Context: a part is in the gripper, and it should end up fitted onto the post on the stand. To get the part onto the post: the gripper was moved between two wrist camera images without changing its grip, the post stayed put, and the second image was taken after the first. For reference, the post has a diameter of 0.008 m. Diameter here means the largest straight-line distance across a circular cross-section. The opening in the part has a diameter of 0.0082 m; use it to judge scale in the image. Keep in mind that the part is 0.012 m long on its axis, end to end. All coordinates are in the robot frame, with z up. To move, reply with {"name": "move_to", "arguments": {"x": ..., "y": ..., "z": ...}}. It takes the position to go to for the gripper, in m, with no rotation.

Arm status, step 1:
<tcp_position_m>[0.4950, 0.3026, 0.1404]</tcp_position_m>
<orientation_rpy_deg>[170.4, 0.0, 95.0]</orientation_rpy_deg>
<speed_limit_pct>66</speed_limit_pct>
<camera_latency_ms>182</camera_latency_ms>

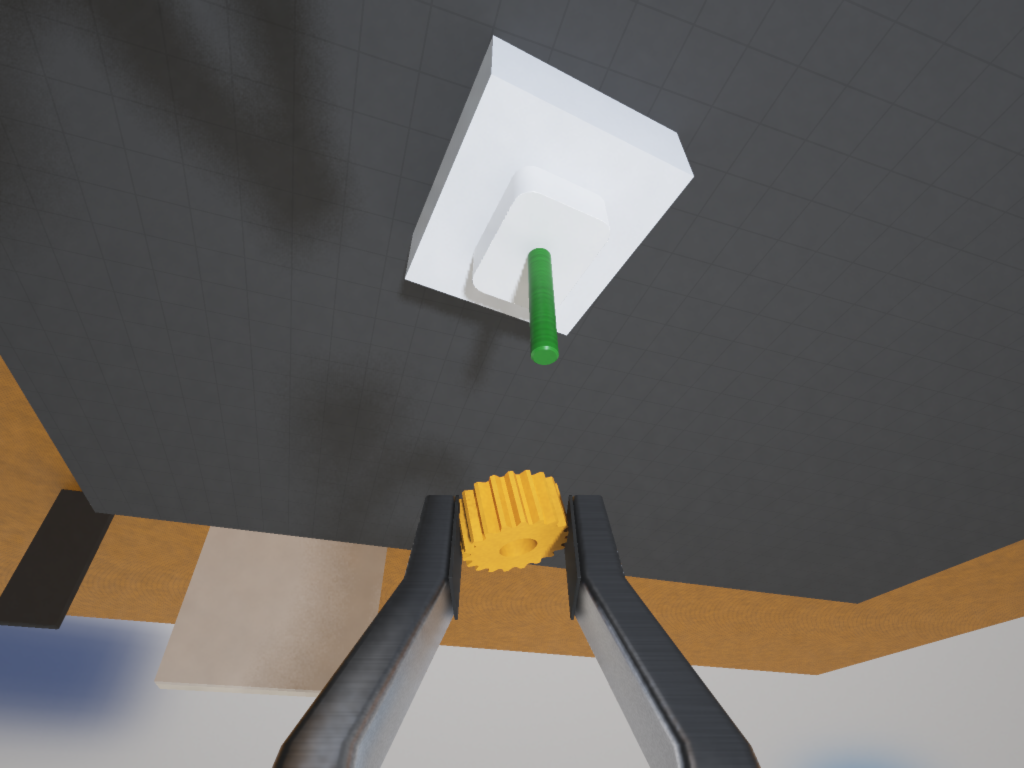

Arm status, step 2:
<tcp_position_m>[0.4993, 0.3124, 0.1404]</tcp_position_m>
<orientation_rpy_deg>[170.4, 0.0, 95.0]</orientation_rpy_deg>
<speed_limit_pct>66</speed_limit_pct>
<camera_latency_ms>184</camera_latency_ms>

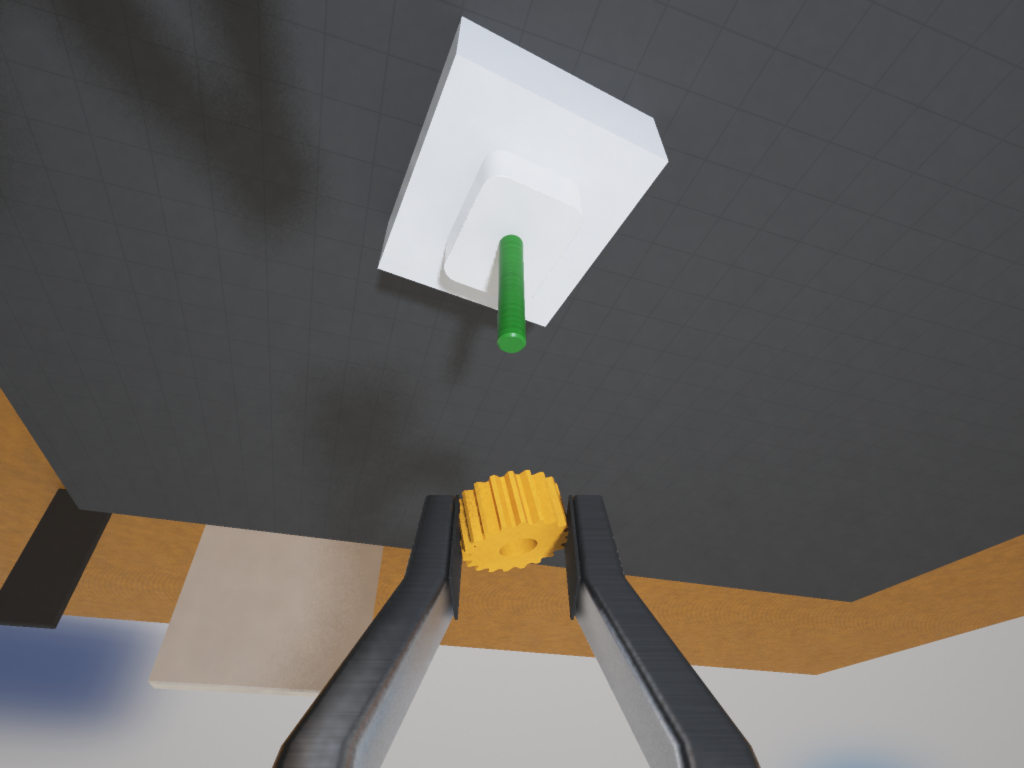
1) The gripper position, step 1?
[0.4950, 0.3026, 0.1404]

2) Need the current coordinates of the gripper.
[0.4993, 0.3124, 0.1404]

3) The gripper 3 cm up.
{"name": "move_to", "arguments": {"x": 0.4993, "y": 0.3124, "z": 0.1704}}

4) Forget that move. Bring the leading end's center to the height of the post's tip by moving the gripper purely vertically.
{"name": "move_to", "arguments": {"x": 0.4993, "y": 0.3124, "z": 0.0937}}
